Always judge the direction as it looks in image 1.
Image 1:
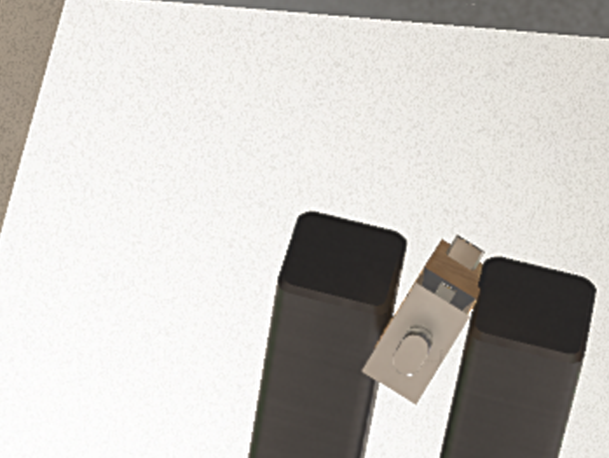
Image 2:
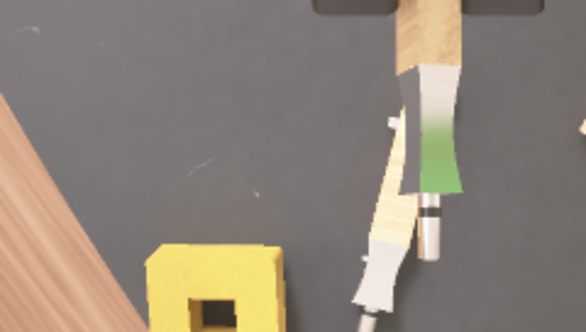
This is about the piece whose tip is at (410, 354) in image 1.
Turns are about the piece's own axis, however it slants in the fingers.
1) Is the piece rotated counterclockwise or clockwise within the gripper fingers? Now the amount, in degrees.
18° clockwise
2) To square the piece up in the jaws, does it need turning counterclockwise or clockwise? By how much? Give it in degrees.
18° counterclockwise
